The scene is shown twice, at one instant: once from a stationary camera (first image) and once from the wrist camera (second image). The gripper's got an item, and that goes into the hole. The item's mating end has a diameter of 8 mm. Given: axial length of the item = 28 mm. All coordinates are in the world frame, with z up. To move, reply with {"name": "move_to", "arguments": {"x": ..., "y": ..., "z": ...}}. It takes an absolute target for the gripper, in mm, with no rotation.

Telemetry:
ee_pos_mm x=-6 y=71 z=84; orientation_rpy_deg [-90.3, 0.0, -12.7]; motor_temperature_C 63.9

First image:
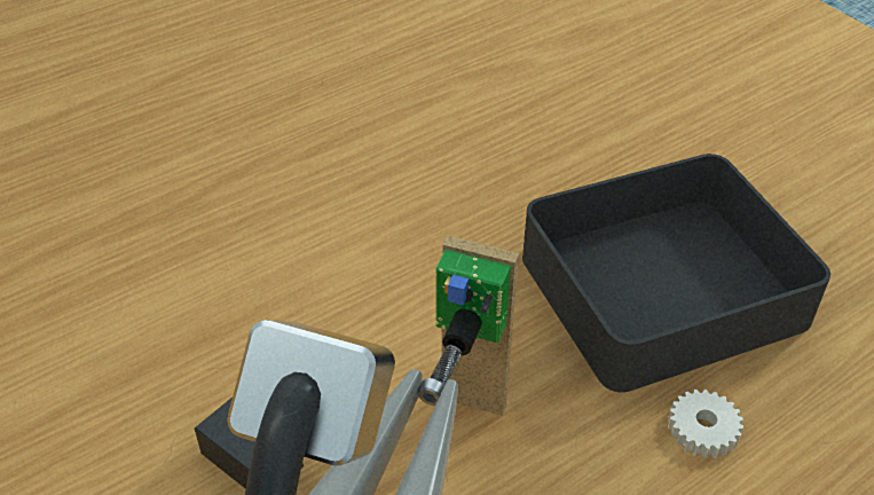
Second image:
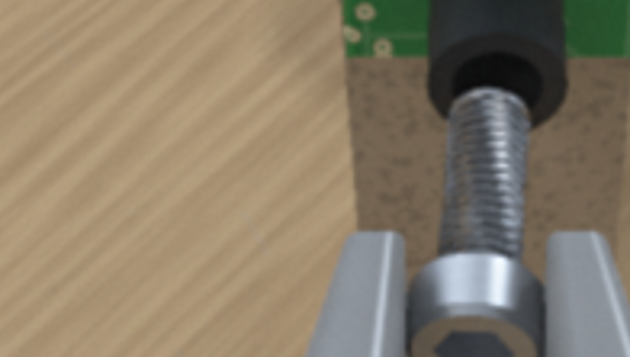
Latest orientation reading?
[-90.3, 0.0, -12.7]
